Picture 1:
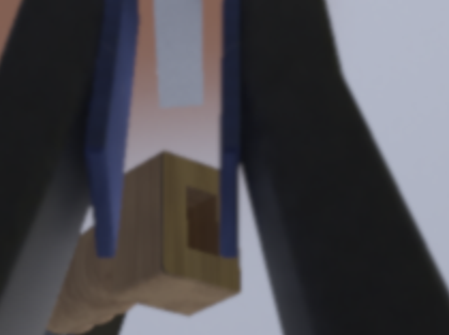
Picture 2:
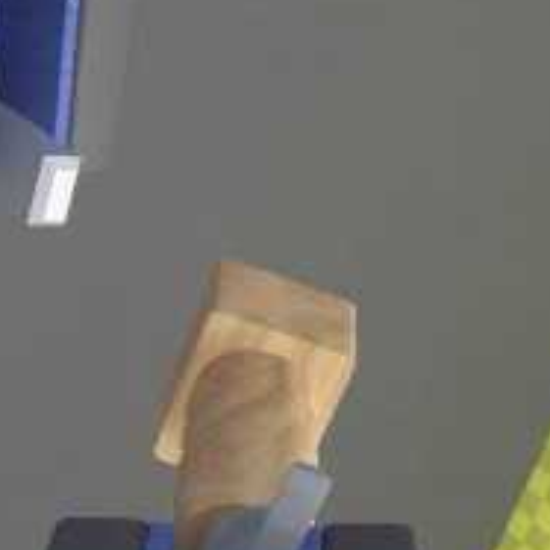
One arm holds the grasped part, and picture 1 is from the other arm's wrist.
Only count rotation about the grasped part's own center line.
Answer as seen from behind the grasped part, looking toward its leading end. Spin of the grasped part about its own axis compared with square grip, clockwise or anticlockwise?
Clockwise
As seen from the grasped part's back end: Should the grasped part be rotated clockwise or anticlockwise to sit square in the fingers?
Anticlockwise
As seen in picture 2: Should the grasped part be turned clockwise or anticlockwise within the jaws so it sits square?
Anticlockwise
